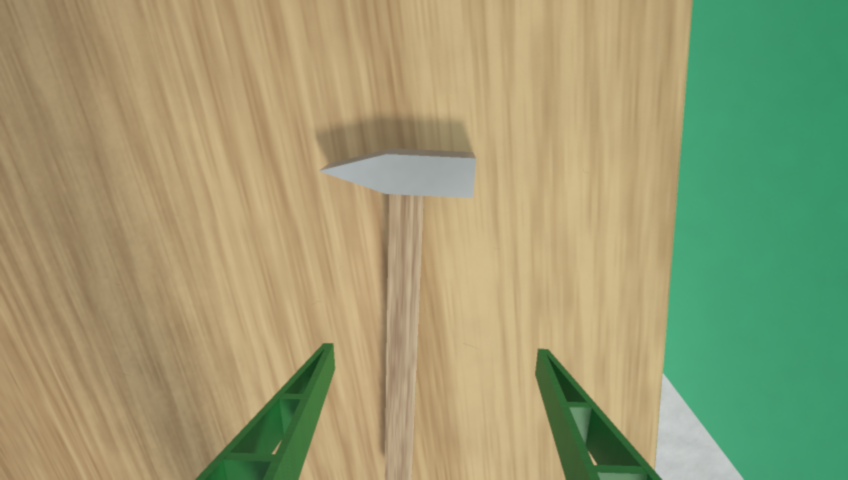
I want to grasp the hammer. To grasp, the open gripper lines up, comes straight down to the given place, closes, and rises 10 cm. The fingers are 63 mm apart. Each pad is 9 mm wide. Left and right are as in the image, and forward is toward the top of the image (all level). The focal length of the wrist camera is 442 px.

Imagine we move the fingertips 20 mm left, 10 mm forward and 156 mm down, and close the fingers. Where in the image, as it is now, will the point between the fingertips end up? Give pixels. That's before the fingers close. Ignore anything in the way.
[406, 198]

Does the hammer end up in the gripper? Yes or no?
No

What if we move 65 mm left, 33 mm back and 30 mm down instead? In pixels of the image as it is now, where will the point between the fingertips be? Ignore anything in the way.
[274, 379]

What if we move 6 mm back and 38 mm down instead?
[435, 315]

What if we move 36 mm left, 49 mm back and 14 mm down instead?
[339, 444]

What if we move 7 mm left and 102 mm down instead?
[424, 244]
